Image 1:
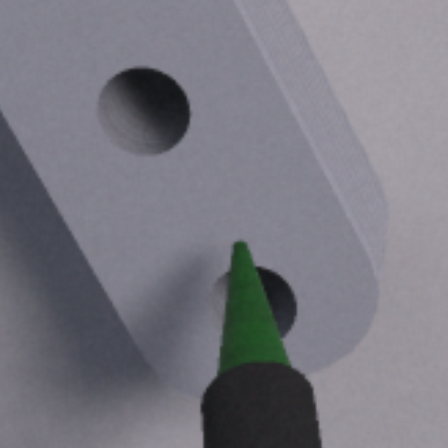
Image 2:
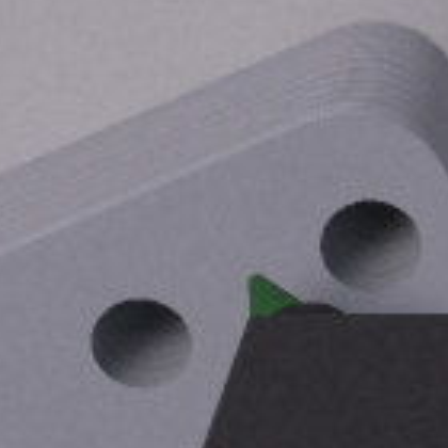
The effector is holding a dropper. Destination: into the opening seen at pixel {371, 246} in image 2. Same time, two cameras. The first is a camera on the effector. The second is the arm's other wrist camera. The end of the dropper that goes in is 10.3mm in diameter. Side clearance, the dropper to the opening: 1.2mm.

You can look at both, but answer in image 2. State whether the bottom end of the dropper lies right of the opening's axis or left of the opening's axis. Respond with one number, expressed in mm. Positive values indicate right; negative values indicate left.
-12.5
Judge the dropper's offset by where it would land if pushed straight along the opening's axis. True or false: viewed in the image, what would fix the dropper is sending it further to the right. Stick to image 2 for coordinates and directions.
True
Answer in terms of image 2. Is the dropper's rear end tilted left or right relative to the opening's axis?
Right
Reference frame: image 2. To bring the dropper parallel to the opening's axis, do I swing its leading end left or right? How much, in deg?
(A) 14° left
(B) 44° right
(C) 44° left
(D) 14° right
D
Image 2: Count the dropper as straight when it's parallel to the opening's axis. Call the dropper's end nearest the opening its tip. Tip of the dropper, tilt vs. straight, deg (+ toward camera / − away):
-14°
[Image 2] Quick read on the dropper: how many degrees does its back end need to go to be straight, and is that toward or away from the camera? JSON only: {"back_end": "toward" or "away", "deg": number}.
{"back_end": "away", "deg": 14}
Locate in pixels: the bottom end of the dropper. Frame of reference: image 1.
[240, 246]
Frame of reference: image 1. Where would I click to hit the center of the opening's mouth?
[252, 307]
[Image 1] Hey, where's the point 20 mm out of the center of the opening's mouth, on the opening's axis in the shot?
[233, 367]
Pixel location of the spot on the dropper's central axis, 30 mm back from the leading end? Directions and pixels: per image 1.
[257, 400]
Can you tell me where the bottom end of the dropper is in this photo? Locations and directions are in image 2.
[256, 282]
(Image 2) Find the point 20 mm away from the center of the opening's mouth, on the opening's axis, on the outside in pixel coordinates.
[356, 325]
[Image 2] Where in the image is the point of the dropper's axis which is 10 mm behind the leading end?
[270, 306]
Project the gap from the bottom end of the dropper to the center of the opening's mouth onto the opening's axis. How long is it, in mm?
9.5 mm
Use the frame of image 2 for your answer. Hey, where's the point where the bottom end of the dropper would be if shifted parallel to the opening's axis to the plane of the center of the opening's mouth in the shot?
[267, 245]
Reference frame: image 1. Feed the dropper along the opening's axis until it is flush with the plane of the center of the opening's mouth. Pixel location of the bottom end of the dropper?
[248, 222]
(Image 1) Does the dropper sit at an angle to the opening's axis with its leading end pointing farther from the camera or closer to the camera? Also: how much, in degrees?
Closer, 14°
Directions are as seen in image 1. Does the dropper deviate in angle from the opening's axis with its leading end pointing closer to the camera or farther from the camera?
Closer
